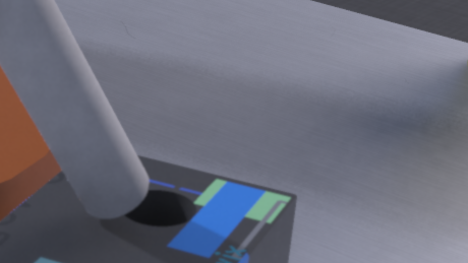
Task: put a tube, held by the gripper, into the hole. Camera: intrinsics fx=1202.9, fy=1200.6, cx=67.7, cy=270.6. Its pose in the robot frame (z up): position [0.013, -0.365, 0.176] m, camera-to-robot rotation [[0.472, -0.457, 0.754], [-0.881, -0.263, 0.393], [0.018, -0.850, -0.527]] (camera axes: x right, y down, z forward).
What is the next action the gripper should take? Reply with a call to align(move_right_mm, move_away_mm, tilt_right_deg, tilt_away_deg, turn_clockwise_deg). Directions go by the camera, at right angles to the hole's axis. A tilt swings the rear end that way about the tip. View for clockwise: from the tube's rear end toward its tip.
align(6.7, 3.7, 25, 12, 0)
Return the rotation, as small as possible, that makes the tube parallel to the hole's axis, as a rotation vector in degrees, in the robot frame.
[19, 20, 0]
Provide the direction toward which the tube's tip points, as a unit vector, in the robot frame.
[0.34, -0.32, -0.88]
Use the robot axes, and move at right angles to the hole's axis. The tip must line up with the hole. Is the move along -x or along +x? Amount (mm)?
+x, 6.1 mm
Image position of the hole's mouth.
(158, 207)
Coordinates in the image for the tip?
(118, 196)
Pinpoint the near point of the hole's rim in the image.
(157, 226)
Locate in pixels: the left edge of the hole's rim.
(119, 205)
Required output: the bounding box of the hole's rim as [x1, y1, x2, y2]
[120, 190, 196, 226]
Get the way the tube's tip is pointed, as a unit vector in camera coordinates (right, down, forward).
[0.43, 0.68, 0.60]
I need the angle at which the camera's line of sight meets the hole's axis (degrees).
61°
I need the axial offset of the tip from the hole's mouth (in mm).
3.8 mm
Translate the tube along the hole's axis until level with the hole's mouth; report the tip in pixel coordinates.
(117, 216)
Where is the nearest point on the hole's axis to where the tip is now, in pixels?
(159, 188)
